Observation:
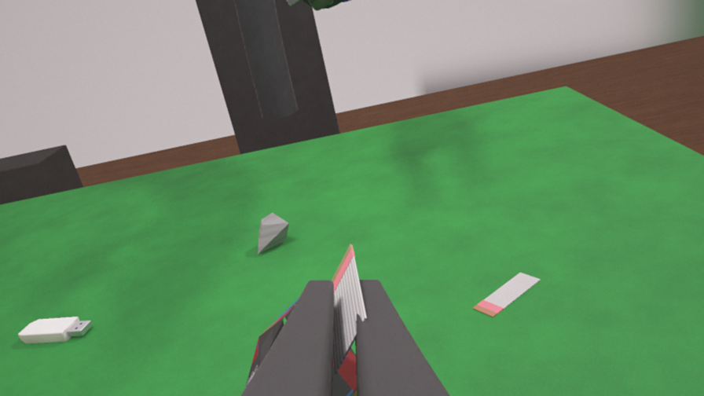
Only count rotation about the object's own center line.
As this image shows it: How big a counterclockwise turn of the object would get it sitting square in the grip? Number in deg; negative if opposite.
27
